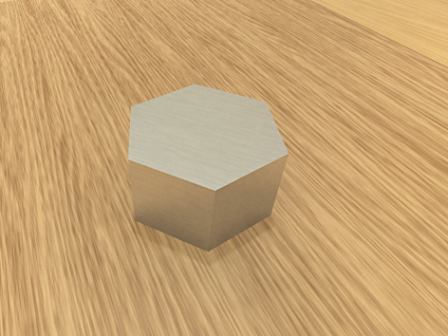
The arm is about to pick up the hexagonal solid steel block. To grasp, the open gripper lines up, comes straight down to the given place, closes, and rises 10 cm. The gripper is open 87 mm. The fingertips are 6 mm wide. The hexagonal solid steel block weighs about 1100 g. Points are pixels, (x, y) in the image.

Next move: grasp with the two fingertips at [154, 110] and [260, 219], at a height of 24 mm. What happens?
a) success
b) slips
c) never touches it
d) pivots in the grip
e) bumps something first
a
